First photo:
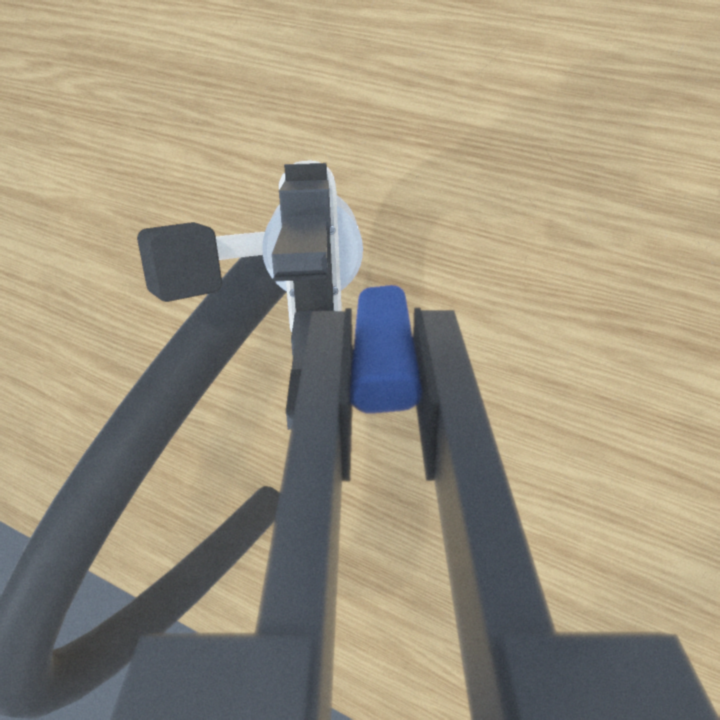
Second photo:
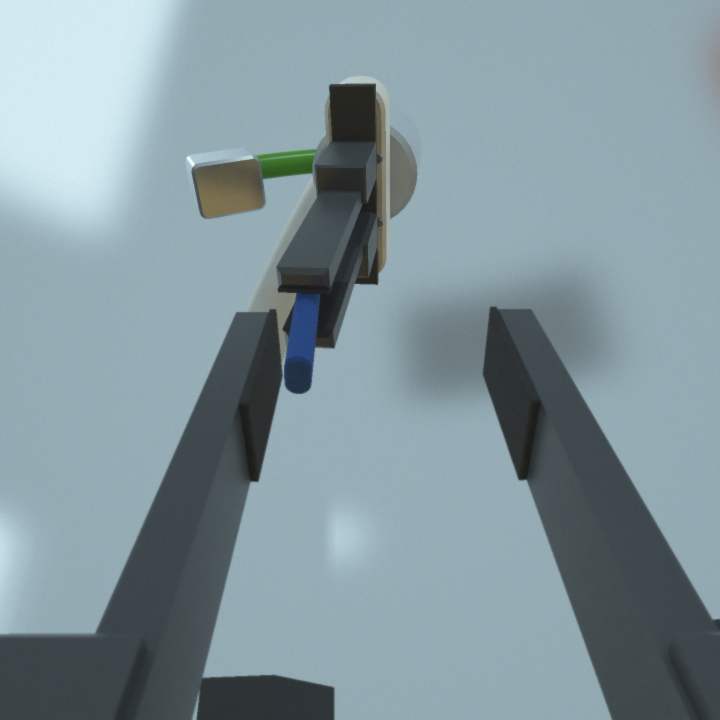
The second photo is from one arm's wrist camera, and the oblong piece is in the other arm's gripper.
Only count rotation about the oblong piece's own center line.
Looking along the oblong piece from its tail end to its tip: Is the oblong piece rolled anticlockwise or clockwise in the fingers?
anticlockwise
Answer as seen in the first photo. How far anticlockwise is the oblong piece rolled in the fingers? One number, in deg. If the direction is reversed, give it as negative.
+5
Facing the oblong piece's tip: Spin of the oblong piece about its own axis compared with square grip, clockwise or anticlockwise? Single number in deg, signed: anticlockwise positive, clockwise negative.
-5
